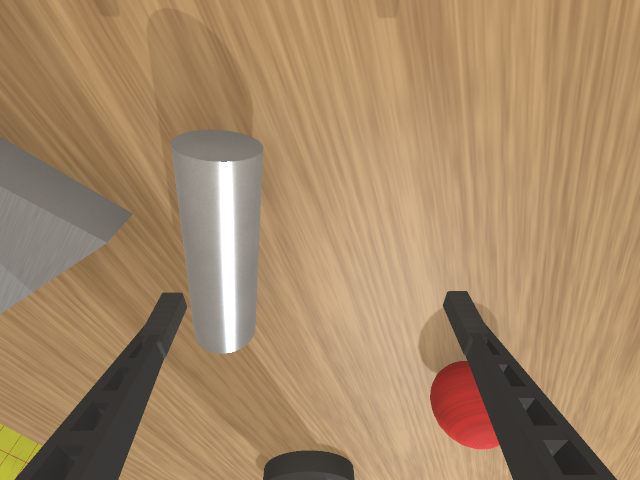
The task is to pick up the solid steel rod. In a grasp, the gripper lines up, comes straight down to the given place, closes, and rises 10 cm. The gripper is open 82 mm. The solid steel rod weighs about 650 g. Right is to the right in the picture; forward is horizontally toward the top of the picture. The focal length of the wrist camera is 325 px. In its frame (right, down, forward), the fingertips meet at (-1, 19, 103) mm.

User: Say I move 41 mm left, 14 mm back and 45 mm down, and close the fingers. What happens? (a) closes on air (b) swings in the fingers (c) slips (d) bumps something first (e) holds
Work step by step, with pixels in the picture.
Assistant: Open fingertips: (135, 250) and (316, 249)
Their height above the table: 15 mm
Way in: clear.
The fingers overlap it by 17 mm from their tips.
Width at the pads: 32 mm
Once gripped, the pads press on it about 5° from head-on.
Weight: about 650 g
Center of mass: (222, 254), 2 mm horizontally from the middle of where it's gripped
The pads can hold that.
Answer: e
